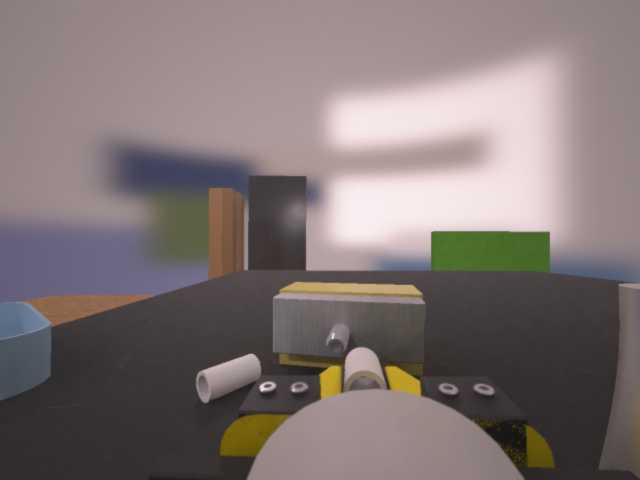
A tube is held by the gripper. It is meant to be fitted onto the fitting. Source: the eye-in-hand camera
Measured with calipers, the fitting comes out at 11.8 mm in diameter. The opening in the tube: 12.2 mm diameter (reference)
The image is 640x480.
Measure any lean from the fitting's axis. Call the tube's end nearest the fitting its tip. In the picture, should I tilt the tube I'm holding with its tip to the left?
No
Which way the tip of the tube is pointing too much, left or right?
It points too much to the left.
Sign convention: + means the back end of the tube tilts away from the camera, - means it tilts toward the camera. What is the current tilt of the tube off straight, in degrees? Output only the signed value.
-6
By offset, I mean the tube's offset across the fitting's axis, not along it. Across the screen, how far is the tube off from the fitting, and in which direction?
15.0 mm to the right
